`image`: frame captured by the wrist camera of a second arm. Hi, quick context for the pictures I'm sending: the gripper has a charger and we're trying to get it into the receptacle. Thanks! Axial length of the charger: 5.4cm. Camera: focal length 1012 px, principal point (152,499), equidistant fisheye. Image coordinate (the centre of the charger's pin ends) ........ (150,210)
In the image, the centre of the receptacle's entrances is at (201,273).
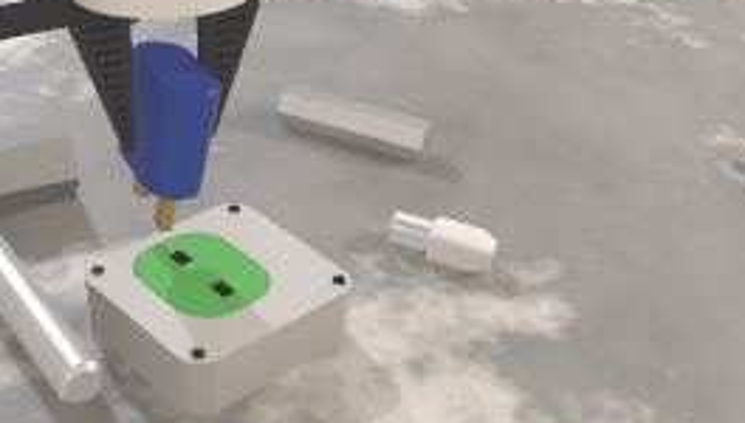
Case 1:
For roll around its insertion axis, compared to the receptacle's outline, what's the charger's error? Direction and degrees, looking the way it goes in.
Clockwise 17°

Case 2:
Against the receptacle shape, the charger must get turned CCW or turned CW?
CCW

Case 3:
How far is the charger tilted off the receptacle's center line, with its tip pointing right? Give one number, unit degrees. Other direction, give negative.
-11

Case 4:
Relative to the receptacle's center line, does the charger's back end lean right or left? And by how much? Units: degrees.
right, 11°

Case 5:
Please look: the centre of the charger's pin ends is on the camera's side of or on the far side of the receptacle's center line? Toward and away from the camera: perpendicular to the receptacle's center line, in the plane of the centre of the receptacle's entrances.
far side

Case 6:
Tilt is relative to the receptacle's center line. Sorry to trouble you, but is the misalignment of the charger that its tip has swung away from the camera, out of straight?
No

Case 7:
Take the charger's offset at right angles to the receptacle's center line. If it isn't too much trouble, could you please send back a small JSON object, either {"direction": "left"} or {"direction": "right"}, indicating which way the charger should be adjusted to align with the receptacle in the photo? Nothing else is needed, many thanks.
{"direction": "right"}

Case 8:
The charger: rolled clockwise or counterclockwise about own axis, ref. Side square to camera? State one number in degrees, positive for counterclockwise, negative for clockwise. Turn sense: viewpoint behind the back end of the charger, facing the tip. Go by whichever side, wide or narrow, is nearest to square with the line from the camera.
+25

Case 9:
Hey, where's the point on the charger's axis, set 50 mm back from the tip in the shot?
(174,75)

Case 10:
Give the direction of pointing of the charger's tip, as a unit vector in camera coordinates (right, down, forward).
[-0.15, 0.68, 0.72]

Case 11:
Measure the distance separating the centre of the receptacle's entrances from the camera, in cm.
33.4 cm

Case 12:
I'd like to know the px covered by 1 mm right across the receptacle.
3.0

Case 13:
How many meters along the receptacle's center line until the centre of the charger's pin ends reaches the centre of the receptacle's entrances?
0.012 m

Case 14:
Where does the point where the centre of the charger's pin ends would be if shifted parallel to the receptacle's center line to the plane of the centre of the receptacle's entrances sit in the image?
(152,239)

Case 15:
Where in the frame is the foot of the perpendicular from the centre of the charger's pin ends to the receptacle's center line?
(201,243)
